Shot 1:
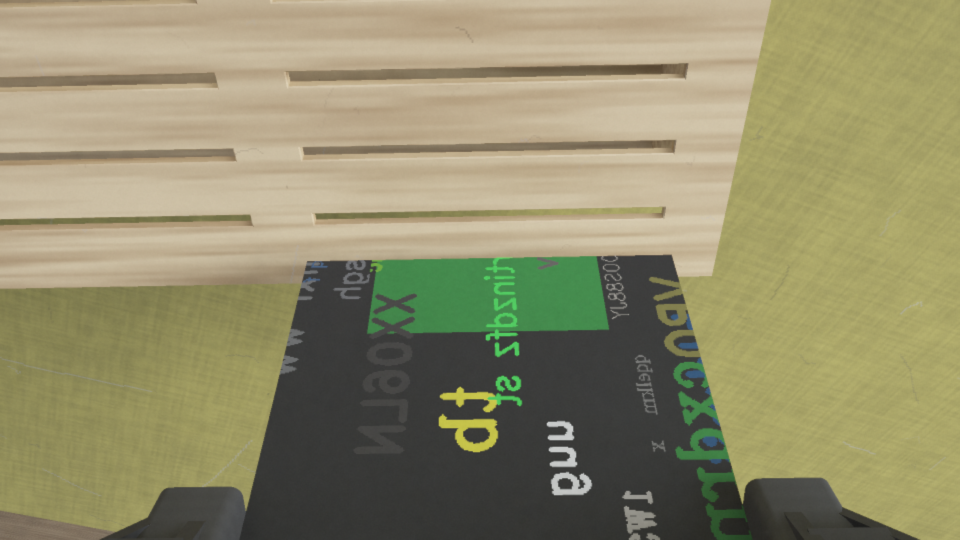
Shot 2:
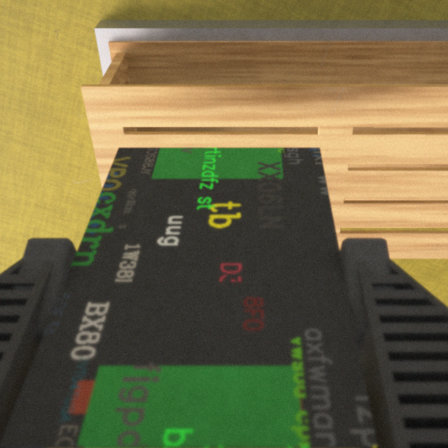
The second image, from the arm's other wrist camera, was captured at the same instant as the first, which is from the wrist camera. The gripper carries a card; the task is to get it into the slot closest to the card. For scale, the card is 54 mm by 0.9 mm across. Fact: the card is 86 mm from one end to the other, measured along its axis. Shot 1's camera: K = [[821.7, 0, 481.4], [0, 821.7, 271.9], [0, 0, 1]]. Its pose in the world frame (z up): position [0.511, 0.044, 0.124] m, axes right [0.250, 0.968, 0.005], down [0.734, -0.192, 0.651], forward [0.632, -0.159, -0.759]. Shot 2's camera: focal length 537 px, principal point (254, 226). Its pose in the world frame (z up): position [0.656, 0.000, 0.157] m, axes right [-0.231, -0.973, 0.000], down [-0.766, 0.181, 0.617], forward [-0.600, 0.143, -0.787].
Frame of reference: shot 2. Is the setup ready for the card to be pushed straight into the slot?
Yes. It's lined up and straight, so guide it straight in.
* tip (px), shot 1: (489, 259)
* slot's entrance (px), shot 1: (488, 216)
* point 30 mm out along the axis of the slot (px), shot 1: (490, 354)
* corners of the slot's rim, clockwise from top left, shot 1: (313, 214), (663, 207), (661, 218), (315, 225)
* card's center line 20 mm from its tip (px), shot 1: (490, 357)
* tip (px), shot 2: (219, 148)
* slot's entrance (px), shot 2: (221, 130)
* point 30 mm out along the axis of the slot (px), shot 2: (215, 190)
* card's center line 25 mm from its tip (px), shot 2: (213, 202)
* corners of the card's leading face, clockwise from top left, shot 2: (123, 147), (314, 147), (314, 149), (124, 149)
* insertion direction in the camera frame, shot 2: [0.00, -0.62, 0.79]
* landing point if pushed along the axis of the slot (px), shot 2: (221, 130)
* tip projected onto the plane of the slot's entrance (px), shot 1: (488, 217)
